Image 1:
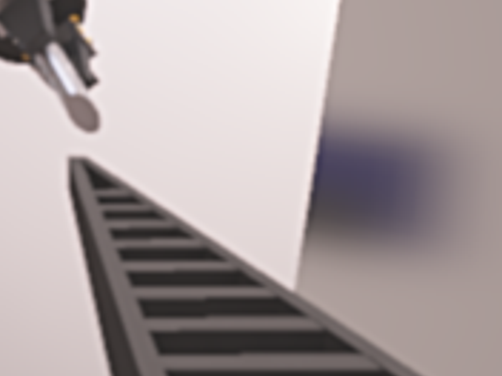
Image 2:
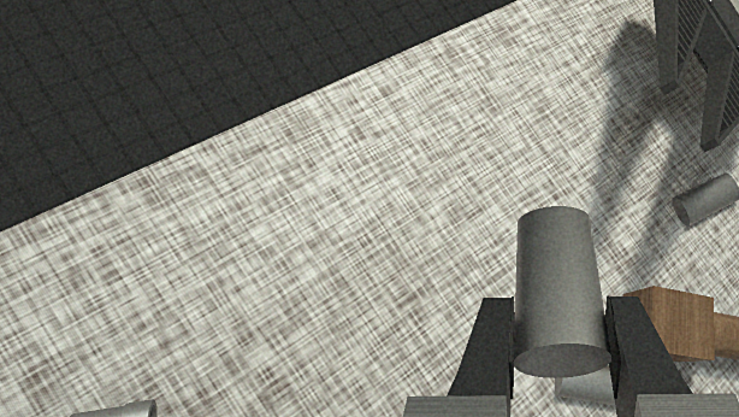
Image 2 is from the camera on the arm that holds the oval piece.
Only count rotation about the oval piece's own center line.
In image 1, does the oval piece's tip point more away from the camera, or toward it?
Toward

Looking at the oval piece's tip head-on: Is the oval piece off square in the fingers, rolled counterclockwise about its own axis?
No

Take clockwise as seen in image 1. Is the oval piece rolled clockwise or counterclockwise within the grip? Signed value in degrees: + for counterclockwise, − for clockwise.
-5

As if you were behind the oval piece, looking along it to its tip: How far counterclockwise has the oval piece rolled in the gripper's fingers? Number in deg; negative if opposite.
5

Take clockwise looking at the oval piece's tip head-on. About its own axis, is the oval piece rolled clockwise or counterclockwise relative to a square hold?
Clockwise
